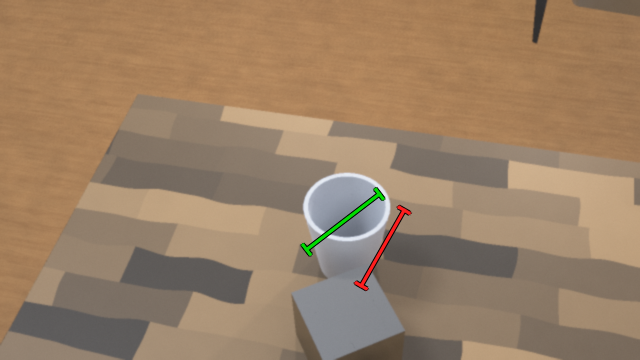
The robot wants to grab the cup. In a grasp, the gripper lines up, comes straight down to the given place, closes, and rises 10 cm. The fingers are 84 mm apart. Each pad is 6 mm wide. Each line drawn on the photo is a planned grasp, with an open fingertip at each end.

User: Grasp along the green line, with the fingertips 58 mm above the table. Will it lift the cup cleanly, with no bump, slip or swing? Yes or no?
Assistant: Yes
